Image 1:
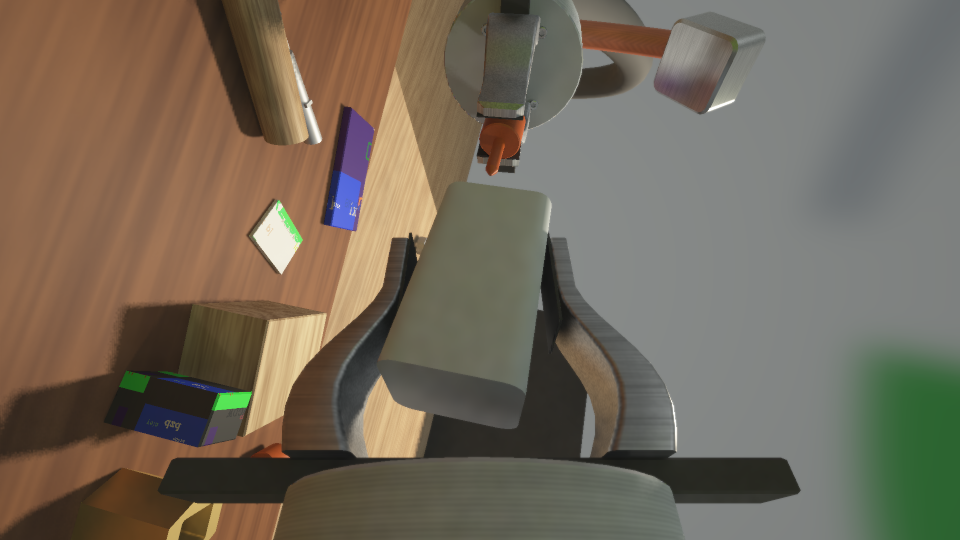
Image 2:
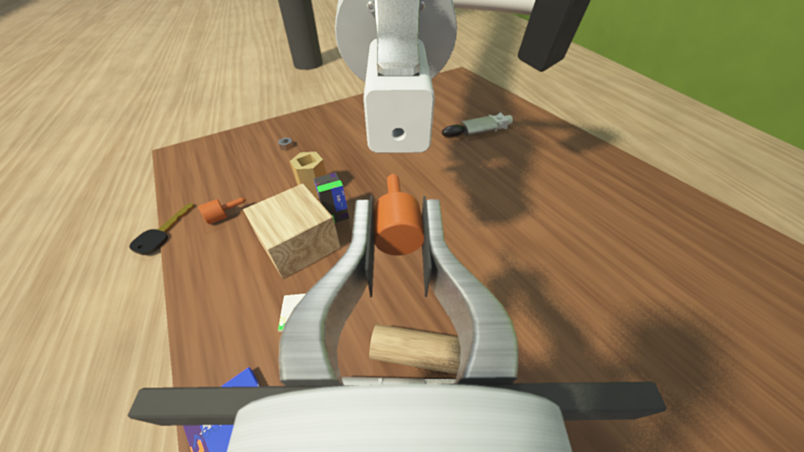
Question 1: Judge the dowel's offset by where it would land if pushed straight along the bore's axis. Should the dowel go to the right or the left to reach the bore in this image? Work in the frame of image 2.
The right
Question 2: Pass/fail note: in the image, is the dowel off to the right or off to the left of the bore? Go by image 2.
Off to the left
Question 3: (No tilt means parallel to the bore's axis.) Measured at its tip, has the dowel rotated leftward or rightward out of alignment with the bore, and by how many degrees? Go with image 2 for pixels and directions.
Leftward, 4°
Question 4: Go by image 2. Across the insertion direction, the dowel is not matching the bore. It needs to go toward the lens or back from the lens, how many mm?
Toward the lens, 2.0 mm.
